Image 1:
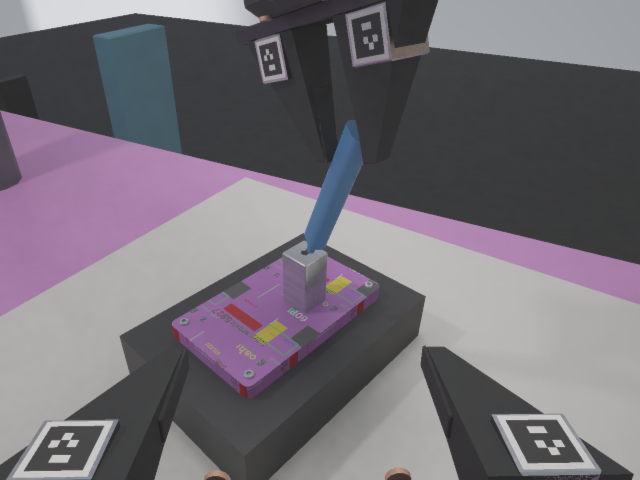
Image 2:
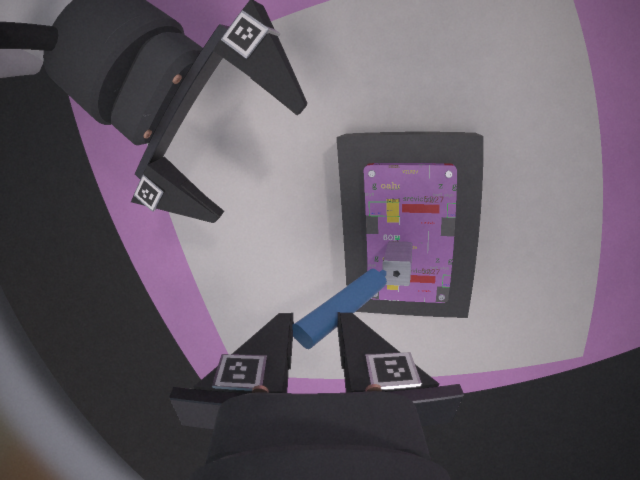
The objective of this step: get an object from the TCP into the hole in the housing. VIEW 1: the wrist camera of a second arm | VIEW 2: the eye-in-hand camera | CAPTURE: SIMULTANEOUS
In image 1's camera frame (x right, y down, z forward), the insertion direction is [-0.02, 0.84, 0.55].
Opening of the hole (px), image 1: (305, 252)
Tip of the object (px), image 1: (310, 250)
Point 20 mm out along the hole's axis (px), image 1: (305, 219)
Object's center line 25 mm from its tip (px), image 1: (324, 217)
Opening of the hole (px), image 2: (396, 273)
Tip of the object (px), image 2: (383, 272)
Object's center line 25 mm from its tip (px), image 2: (362, 290)
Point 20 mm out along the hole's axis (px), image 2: (393, 290)
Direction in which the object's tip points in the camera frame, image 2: [0.61, -0.30, 0.73]
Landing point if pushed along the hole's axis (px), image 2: (385, 267)
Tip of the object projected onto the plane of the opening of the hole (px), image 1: (310, 261)
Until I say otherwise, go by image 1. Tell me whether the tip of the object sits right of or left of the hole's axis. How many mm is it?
3 mm right
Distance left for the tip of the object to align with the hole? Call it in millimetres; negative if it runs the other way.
3
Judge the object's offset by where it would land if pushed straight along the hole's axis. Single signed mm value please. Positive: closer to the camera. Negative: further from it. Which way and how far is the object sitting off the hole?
8
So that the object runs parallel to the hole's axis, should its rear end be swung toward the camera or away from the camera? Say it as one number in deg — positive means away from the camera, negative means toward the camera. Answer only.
17
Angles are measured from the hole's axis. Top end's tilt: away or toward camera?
toward
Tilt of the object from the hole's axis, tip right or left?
Left
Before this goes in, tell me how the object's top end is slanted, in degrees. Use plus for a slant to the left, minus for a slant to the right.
-14°
